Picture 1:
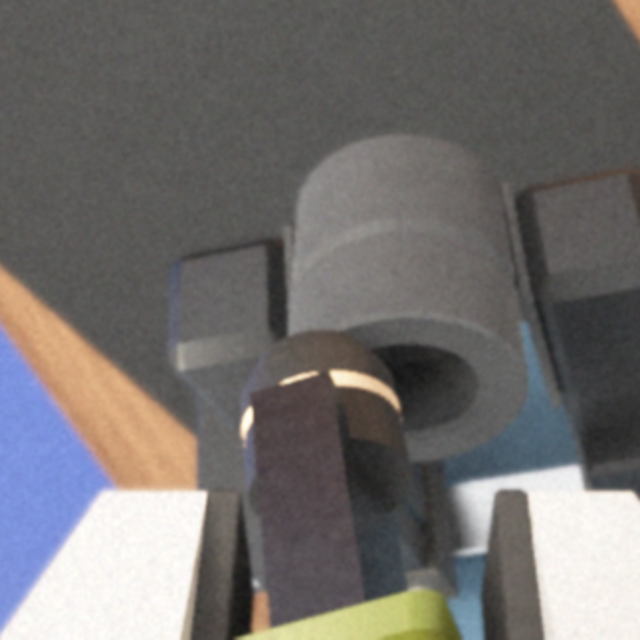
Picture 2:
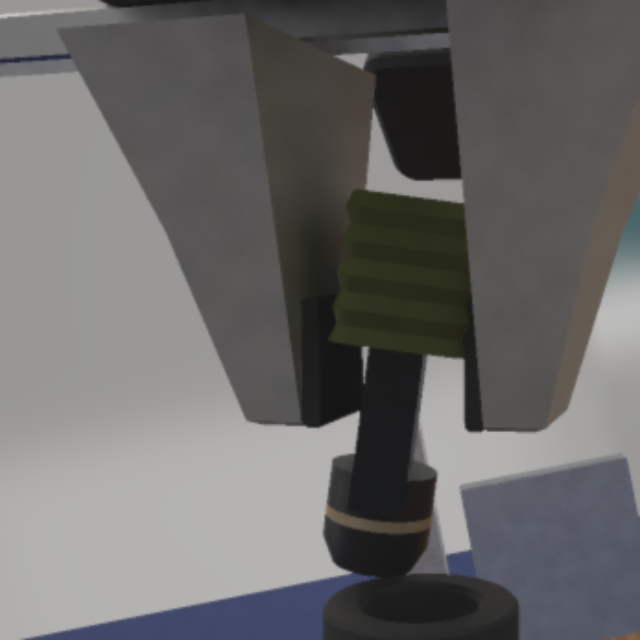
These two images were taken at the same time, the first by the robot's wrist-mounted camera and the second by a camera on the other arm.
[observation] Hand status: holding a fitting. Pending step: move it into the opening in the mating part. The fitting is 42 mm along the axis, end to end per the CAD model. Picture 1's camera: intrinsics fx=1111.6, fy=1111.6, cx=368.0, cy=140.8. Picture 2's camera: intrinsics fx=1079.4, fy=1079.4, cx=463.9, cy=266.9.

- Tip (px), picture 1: [314, 367]
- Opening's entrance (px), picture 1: [406, 395]
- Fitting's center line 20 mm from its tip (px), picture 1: [347, 600]
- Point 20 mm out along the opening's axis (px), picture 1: [413, 621]
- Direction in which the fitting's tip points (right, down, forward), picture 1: [-0.15, -0.63, 0.76]
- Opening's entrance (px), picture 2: [420, 601]
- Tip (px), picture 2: [372, 563]
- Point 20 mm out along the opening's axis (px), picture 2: [418, 415]
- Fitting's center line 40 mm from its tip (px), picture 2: [418, 218]
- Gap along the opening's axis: 2 mm
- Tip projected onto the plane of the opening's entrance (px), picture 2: [372, 579]
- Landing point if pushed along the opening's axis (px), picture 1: [314, 349]
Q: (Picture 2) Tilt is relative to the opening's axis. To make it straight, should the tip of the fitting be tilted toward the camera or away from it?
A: The tip should be tilted 2° toward the camera.
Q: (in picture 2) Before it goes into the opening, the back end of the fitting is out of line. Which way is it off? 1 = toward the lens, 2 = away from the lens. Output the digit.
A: 1
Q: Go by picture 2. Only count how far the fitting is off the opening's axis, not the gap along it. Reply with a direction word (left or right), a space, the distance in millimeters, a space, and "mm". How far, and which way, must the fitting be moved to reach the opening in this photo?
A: right 5 mm
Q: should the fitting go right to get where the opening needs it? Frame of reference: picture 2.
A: yes
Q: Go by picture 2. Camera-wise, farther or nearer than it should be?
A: Farther
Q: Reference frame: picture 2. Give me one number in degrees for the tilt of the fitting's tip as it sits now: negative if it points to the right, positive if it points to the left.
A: +8°
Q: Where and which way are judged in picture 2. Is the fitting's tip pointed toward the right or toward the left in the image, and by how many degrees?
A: Toward the left, 8°
